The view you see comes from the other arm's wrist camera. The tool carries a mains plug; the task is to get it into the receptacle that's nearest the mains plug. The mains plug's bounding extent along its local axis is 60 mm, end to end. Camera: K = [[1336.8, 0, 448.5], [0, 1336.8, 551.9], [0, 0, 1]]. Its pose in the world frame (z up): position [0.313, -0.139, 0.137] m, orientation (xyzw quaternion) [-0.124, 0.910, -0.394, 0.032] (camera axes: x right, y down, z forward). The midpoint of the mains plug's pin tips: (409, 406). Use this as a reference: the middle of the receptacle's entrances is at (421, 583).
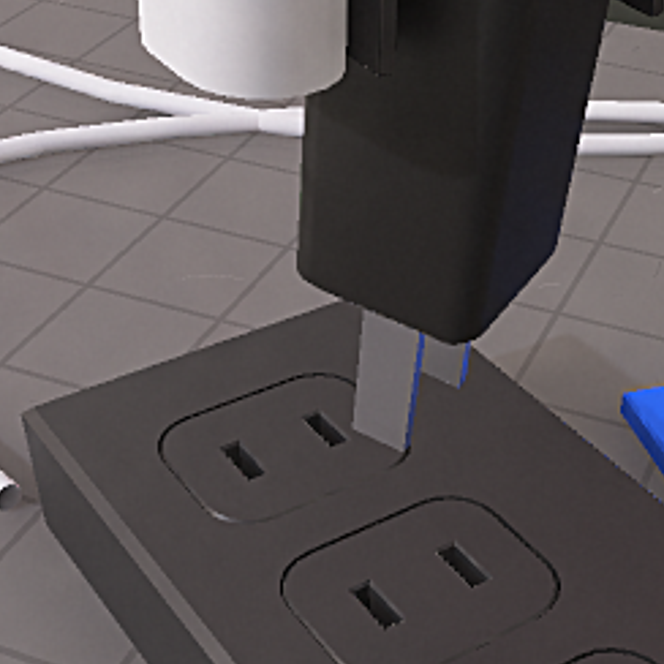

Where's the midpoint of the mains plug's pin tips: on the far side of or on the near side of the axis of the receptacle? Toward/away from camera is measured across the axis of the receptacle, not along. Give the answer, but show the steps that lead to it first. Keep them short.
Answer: Bottom at (409, 406), receptacle at (421, 583)
Gap along the axis ≈ 24.7 mm
Pushed straight in, it lands at (405, 567)
Its miss has a component of 15.0 px to the far side
Scale that way ≈ 5.73 px/mm
Offset = 15.0 / 5.73 = 2.6 mm
=> Far side
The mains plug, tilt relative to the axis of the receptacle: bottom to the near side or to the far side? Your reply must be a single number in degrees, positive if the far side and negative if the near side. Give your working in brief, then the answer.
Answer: Bottom at (409, 406)
30 mm back along its center line: (442, 167)
If it were straight, that would be at (415, 153)
The difference has a component of 11.1 px to the near side
At about 5.04 px/mm, that's 11.1 / 5.04 = 2.2 mm
Its back end leans asin(2.2 / 30) = 4° that way, so its bottom points to the far side
=> 4
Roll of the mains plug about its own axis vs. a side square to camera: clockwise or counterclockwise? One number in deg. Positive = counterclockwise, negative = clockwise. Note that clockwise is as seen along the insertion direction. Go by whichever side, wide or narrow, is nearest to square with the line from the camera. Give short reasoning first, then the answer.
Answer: Across its bottom, its midline runs from (384, 395) to (434, 418)
Square to the camera, that would run from (381, 402) to (438, 410)
So it's rolled about 24° clockwise
=> -24
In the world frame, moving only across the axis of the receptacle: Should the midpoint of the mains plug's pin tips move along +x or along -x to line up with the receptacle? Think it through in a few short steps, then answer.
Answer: Move right ≈ 1.9 mm, along [-0.97, -0.25, 0.00]
Move to the far side ≈ -2.6 mm, along [0.25, -0.97, 0.00]
x: 1.9 × -0.97 + -2.6 × 0.25 = -2.5 mm
=> -x
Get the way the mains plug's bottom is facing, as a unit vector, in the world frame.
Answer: [0.10, -0.05, -0.99]
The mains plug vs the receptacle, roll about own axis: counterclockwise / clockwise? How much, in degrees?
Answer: Counterclockwise, 27°
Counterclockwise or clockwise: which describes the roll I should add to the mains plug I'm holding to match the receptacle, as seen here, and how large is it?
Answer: Clockwise, 27°.
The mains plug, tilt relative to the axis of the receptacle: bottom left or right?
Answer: Left
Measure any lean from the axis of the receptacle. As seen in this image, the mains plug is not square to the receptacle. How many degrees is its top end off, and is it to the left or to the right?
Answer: 5 degrees, to the right
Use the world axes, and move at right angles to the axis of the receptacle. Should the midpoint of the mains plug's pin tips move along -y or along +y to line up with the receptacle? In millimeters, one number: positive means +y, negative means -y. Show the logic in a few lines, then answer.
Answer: Move right ≈ 1.9 mm, along [-0.97, -0.25, 0.00]
Move to the far side ≈ -2.6 mm, along [0.25, -0.97, 0.00]
y: 1.9 × -0.25 + -2.6 × -0.97 = 2.0 mm
=> 2.0
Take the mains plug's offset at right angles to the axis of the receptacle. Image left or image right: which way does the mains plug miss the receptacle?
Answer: Image left
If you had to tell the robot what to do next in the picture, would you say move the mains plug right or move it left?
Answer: I'd say move it right.
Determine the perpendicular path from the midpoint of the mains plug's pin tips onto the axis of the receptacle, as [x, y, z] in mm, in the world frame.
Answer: [-2.5, 2.1, 0.0]
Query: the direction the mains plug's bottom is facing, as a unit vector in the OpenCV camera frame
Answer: [-0.12, 0.67, 0.73]
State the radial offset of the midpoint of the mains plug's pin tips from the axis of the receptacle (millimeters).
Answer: 3.2 mm
